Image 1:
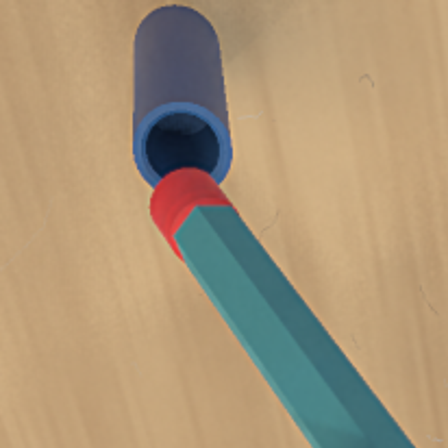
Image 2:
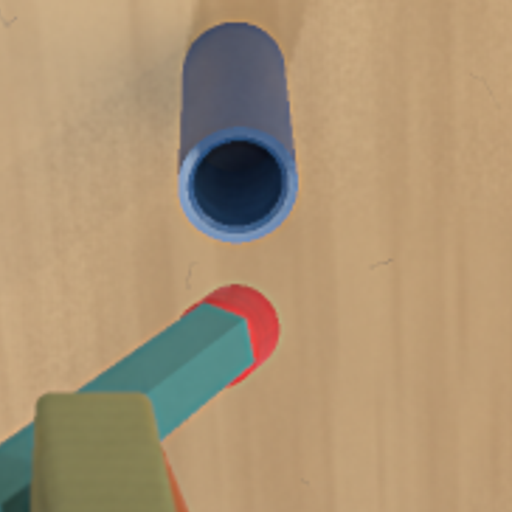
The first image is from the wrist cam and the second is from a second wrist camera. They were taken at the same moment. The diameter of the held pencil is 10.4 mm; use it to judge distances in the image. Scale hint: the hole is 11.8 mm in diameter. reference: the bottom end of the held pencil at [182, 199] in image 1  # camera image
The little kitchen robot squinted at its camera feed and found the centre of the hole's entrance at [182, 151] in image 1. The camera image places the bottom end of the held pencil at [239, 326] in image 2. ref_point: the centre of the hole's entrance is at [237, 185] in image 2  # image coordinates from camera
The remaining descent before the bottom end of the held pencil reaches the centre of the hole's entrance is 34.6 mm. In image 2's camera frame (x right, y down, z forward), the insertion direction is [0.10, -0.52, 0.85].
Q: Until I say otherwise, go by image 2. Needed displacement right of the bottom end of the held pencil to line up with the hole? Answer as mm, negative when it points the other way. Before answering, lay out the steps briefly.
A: Leading end at [239, 326], hole at [237, 185]
Gap along the axis ≈ 34.6 mm
Pushed straight in, it lands at [235, 226]
Its miss has a component of 3.5 px left
Scale that way ≈ 7.58 px/mm
Offset = 3.5 / 7.58 = 0.5 mm
Final answer: 0.5
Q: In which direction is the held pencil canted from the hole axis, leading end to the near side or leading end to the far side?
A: far side
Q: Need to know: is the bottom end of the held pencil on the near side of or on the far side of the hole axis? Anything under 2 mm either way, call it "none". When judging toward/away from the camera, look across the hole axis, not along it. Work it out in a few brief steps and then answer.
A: Image 2: leading end at [239, 326], hole at [237, 185]
Image 1: leading end at [182, 199], hole at [182, 151]
Let g be the gap along the axis, d the offset away from image 2's camera, and s the offset to the right in image 2
s ≈ -0.5 mm
In image 2 it looks 16.4 mm out along the axis: 0.32 g + 0.95 d = 16.4
In image 1 it looks 6.5 mm out along the axis: 0.34 g - 0.93 d + 0.15 s = 6.5
Solving: g = 34.6 mm, d = 5.6 mm
Final answer: far side
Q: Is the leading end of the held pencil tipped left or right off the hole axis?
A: right
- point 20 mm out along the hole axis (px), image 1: [185, 198]
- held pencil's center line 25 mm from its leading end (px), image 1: [248, 289]
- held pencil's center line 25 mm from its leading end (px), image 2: [173, 376]
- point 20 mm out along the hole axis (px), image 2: [239, 238]
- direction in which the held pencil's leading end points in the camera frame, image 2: [0.40, -0.35, 0.85]
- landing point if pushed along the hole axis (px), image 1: [178, 116]
